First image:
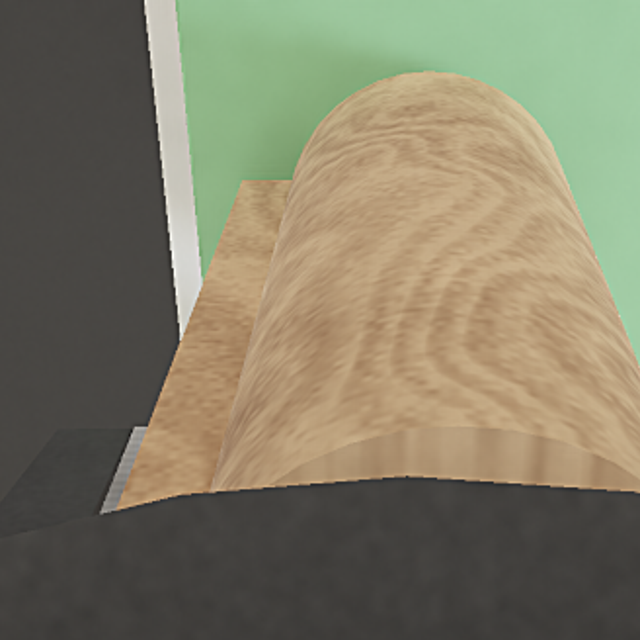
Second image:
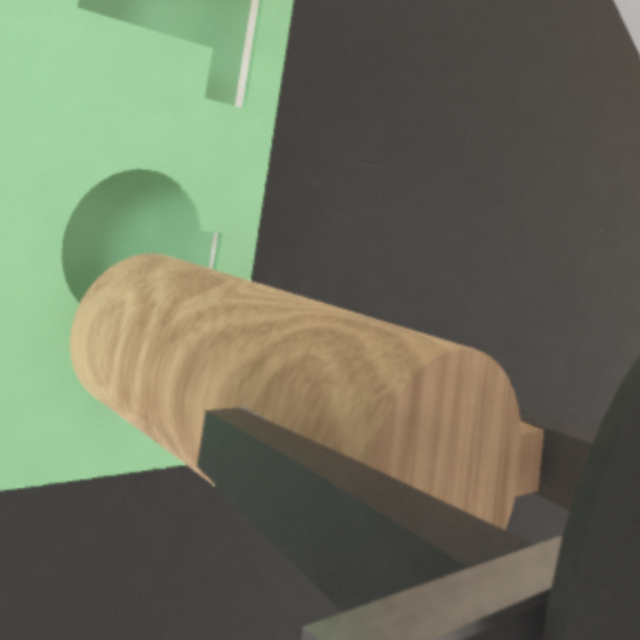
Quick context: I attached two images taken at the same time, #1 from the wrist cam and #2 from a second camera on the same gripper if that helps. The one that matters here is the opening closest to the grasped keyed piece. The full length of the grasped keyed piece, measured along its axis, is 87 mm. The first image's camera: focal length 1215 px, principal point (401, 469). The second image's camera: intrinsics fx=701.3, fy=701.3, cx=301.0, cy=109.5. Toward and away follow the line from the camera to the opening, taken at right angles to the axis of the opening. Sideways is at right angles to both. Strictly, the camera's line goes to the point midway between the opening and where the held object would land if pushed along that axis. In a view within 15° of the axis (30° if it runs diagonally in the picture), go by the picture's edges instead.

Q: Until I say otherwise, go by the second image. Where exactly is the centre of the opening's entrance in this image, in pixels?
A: (136, 245)
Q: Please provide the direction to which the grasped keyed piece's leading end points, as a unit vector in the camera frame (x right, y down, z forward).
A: [-0.64, 0.01, 0.77]
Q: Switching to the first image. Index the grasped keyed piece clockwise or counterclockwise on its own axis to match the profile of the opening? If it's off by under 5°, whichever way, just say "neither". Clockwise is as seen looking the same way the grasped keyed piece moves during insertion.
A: neither
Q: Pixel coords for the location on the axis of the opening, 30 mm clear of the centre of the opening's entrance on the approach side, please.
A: (480, 466)
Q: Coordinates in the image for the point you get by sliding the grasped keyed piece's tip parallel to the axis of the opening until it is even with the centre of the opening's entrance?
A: (428, 214)
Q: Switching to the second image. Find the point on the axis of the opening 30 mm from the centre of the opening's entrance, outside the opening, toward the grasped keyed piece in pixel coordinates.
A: (207, 266)
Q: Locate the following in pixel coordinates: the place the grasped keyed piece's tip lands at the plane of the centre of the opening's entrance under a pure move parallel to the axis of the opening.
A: (142, 328)
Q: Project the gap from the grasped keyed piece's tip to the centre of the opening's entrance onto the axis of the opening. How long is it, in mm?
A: 0 mm
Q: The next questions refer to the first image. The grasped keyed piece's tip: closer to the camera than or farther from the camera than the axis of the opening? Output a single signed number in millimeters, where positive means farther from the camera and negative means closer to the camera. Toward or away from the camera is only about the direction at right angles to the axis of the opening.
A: -19
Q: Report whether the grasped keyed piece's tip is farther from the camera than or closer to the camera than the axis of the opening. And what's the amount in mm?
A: closer, 19 mm
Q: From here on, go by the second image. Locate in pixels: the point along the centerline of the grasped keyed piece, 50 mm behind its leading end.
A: (277, 394)
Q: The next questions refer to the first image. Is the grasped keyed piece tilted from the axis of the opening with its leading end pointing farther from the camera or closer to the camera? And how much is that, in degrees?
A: 0°
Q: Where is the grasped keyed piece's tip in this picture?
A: (428, 214)
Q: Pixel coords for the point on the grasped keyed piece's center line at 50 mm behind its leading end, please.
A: (438, 397)
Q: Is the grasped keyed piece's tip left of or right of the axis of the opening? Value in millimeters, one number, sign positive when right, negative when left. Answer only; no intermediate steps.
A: -4
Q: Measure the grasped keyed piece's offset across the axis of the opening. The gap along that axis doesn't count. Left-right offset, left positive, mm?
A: 4 mm
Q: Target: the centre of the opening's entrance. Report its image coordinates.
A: (467, 352)
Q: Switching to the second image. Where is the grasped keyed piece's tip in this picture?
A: (143, 328)
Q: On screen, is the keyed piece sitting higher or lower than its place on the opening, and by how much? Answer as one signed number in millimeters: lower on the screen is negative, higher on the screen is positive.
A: -16 mm
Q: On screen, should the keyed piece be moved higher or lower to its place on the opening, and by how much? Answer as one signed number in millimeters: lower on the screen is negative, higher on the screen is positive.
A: +16 mm
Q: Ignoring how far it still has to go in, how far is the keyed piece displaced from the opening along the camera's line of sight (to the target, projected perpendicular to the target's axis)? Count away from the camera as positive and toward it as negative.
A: +10 mm
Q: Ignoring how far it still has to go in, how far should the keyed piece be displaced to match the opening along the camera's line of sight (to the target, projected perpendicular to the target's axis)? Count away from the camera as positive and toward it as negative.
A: -10 mm
